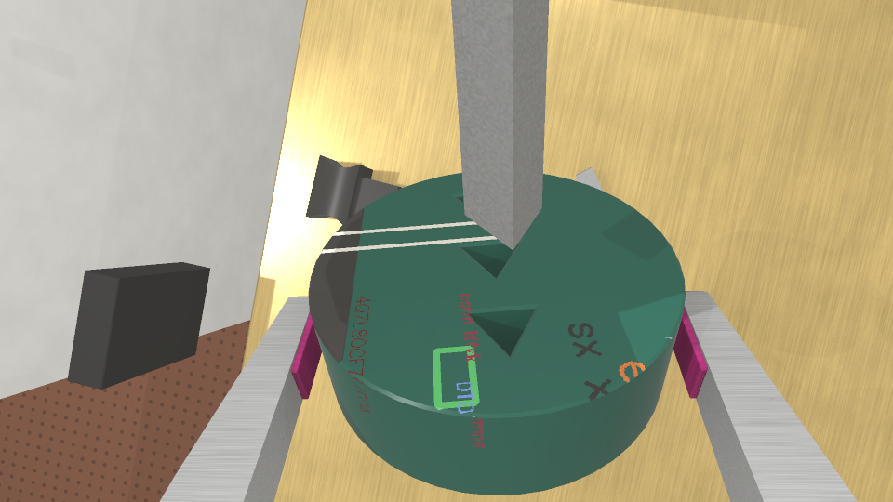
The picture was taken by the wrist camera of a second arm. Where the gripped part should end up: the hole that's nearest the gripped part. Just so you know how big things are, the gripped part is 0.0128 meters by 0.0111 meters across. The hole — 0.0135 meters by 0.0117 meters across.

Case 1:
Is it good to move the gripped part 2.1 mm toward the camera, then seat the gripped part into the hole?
Not yet. That move goes the wrong way. Tilt the gripped part's rear end 2° toward the camera, pivoting on its tip. Move the gripped part 2.1 mm away from the camera. Then push it straight in.
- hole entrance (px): (504, 323)
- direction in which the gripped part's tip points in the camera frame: [0.06, 0.81, 0.59]
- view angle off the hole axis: 44°
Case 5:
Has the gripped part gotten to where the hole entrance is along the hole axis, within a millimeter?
no
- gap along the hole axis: 24.0 mm
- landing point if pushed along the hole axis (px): (506, 331)
